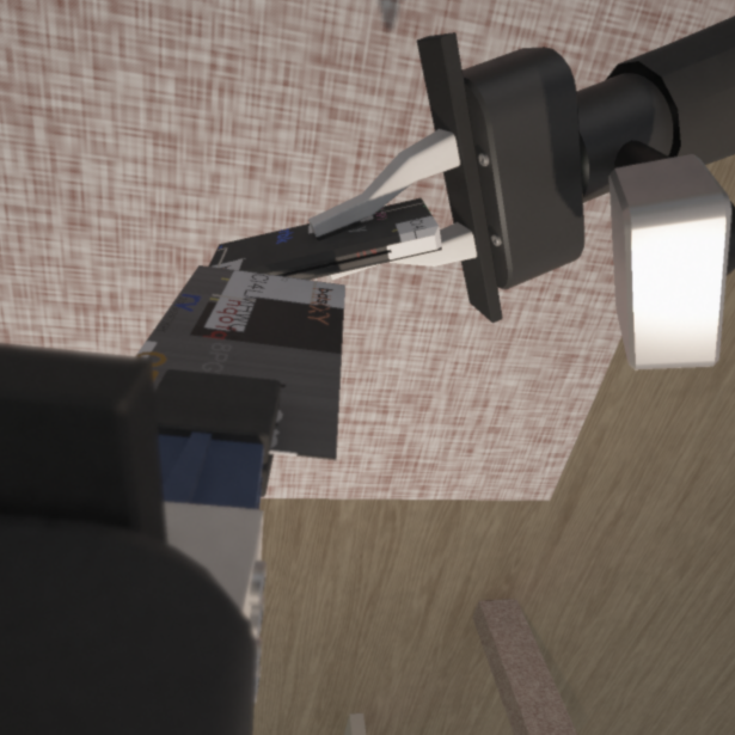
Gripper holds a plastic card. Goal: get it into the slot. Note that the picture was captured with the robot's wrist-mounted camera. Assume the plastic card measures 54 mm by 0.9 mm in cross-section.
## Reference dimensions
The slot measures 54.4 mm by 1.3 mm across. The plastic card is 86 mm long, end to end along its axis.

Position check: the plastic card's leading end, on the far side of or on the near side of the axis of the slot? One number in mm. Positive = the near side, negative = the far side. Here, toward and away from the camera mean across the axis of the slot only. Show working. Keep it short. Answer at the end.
Tip at (273, 275), slot at (319, 267)
Gap along the axis ≈ 1.9 mm
Pushed straight in, it lands at (273, 273)
Its miss has a component of 11.7 px to the far side
Scale that way ≈ 2.44 px/mm
Offset = 11.7 / 2.44 = 4.8 mm
Final answer: -4.8

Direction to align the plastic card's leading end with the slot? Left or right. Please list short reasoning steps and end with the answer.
Tip at (273, 275), slot at (319, 267)
Gap along the axis ≈ 1.9 mm
Pushed straight in, it lands at (273, 273)
Its miss has a component of 45.1 px left
Scale that way ≈ 2.71 px/mm
Offset = 45.1 / 2.71 = 16.6 mm
Final answer: right

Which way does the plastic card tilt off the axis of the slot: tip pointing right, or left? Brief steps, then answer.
Tip at (273, 275)
50 mm back along its center line: (245, 352)
If it were straight, that would be at (257, 352)
The difference has a component of 12.0 px left
At about 3.64 px/mm, that's 12.0 / 3.64 = 3.3 mm
Its rear end leans asin(3.3 / 50) = 4° that way, so its tip points right
Final answer: right

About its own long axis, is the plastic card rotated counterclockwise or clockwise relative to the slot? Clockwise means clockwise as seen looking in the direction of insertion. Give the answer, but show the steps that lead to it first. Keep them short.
Across its tip, its midline runs from (203, 266) to (341, 285)
Matched to the slot, that would run from (207, 289) to (340, 262)
So it's rolled about 21° clockwise
Final answer: clockwise

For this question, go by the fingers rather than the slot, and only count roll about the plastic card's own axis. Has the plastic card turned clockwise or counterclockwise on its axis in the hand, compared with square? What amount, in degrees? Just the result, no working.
1 deg clockwise
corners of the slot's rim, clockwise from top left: (251, 280), (388, 250), (388, 253), (252, 283)
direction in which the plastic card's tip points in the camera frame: [0.00, -0.48, 0.88]
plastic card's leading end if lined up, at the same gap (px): (319, 269)
